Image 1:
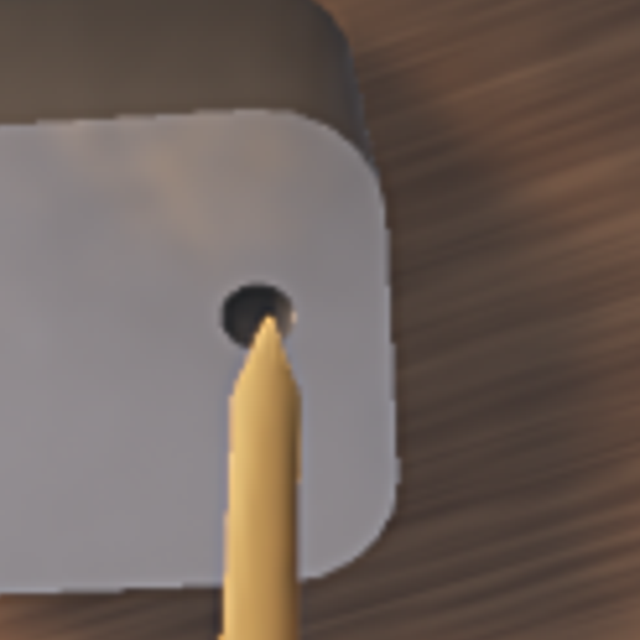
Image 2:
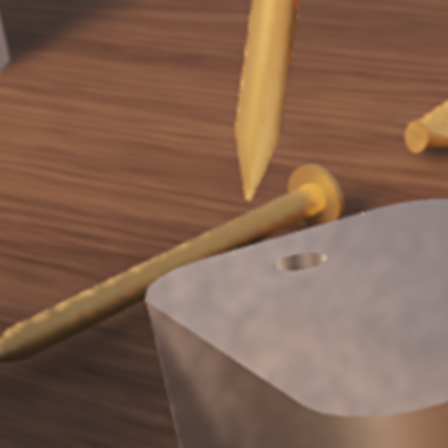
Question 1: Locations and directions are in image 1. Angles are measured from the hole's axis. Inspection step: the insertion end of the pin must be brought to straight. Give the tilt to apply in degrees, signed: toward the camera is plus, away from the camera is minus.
-18°
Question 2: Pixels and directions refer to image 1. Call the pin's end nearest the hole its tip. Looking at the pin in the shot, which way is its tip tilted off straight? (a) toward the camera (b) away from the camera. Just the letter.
a
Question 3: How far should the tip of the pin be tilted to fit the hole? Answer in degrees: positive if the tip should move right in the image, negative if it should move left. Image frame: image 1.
-5°
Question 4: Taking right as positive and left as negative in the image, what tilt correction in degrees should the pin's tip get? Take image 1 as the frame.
-5°
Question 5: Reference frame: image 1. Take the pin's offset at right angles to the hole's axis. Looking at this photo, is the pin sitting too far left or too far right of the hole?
It's sitting too far right.
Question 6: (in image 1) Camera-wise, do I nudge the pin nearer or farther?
farther
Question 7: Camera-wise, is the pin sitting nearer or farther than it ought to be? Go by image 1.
nearer
